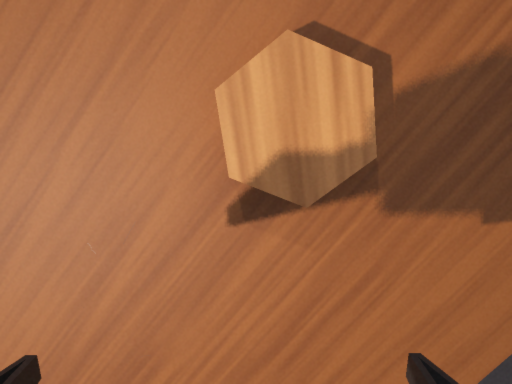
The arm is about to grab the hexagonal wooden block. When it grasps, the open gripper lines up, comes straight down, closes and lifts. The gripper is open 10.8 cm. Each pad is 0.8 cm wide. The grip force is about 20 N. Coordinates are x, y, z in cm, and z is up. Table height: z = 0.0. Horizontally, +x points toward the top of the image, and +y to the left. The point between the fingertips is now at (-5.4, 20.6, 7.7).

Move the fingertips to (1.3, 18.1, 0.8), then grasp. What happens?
It's held firmly, and lifts cleanly.
